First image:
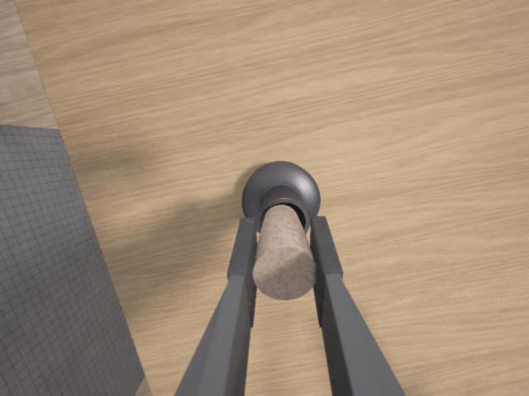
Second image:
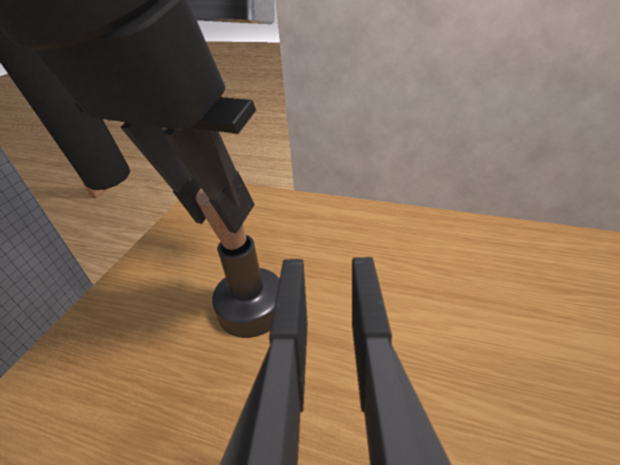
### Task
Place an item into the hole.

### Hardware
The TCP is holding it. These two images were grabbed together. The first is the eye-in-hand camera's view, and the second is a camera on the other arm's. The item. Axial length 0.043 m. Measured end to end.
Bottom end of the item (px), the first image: (281, 220)
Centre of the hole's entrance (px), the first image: (284, 222)
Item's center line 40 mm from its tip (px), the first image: (284, 270)
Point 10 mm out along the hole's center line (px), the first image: (285, 228)
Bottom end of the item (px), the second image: (234, 239)
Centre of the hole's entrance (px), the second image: (235, 245)
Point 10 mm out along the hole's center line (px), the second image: (232, 234)
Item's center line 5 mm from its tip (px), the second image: (232, 235)
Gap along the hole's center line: 0.0026 m
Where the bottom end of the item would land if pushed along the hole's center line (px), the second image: (235, 242)
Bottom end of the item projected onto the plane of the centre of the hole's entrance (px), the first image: (280, 219)

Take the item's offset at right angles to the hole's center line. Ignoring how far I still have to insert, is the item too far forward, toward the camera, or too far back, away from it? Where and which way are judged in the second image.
It's too far back.

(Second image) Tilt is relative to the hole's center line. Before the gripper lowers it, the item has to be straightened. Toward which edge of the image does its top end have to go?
Right

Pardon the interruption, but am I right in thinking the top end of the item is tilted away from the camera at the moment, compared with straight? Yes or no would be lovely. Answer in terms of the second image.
No

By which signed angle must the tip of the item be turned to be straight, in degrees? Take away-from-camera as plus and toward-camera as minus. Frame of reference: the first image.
+9°
